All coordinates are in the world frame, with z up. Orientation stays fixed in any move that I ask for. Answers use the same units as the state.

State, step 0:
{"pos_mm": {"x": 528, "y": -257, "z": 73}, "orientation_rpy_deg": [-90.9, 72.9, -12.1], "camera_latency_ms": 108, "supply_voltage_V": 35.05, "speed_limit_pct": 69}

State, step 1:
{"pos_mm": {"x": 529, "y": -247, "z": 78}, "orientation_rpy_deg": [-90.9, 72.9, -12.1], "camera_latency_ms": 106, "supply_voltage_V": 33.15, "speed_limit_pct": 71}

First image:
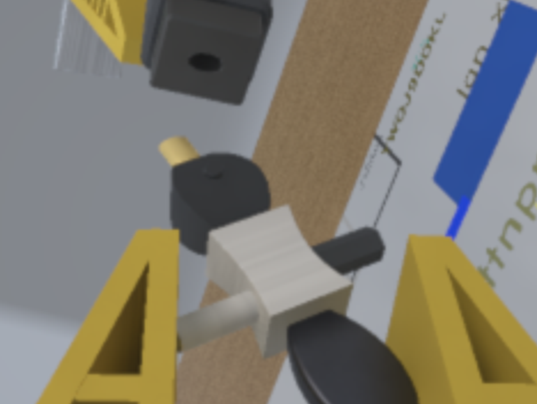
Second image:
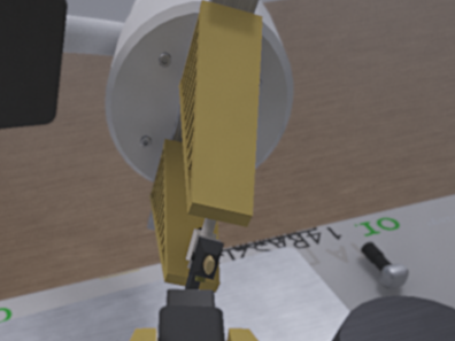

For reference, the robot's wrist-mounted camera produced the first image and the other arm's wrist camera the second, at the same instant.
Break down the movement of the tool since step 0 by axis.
{"x": 1, "y": 10, "z": 5}

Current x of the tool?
529
